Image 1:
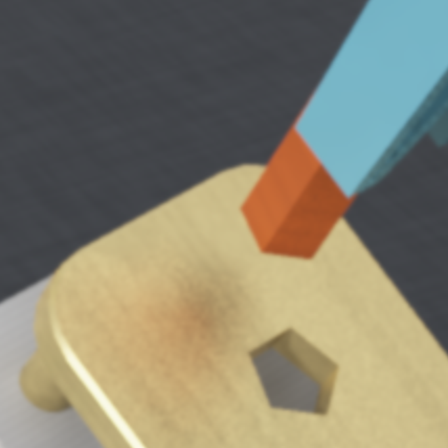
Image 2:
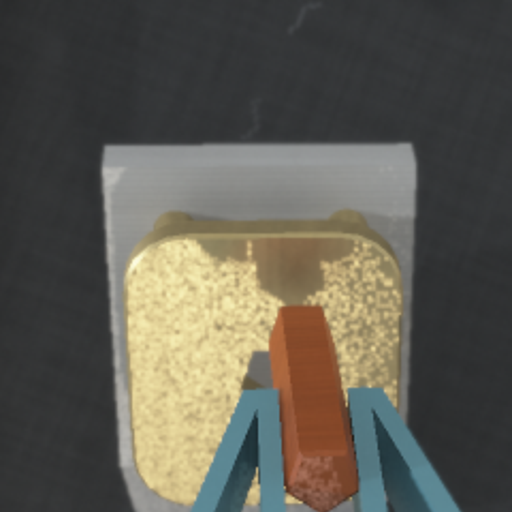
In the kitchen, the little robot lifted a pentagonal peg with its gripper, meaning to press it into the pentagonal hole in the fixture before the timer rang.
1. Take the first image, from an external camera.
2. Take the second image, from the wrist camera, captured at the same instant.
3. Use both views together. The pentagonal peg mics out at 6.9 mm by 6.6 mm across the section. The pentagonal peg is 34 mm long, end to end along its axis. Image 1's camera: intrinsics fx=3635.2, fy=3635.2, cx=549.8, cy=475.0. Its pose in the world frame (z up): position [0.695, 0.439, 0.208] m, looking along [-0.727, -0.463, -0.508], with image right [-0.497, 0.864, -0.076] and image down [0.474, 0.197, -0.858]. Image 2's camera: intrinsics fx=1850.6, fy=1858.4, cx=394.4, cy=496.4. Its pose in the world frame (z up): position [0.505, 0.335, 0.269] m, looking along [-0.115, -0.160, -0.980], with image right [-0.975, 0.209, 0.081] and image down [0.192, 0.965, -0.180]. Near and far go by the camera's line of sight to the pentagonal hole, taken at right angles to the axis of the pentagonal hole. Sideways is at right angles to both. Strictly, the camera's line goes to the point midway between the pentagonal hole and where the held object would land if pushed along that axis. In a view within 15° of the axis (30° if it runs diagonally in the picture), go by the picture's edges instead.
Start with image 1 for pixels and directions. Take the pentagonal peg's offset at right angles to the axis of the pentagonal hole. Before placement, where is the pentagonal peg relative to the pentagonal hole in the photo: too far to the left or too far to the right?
It's too far to the left.
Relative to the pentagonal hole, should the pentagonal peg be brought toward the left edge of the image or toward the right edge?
It should be brought toward the right edge.
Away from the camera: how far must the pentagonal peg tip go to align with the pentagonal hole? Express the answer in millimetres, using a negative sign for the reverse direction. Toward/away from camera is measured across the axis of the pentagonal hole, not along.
-4.6
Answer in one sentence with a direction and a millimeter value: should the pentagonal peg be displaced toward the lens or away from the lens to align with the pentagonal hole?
It should be displaced 4.6 mm toward the lens.
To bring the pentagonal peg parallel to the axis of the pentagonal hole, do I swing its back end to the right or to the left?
right
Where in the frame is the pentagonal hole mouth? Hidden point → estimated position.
[295, 373]
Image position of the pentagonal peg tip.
[280, 228]
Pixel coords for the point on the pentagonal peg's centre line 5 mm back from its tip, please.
[304, 192]
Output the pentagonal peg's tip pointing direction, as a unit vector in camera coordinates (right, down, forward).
[-0.43, 0.51, 0.75]
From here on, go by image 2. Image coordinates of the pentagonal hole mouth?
[276, 377]
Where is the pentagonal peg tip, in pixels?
[301, 330]
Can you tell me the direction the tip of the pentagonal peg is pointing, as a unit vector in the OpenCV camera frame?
[-0.10, -0.47, 0.88]
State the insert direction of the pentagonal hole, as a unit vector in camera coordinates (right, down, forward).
[-0.08, -0.55, 0.83]
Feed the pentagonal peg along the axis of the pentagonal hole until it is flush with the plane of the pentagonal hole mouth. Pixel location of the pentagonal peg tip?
[298, 301]
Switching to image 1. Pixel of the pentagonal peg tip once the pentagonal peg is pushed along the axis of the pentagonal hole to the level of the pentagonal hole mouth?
[245, 268]
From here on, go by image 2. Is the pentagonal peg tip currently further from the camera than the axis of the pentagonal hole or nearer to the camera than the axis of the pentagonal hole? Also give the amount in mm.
nearer, 9.2 mm
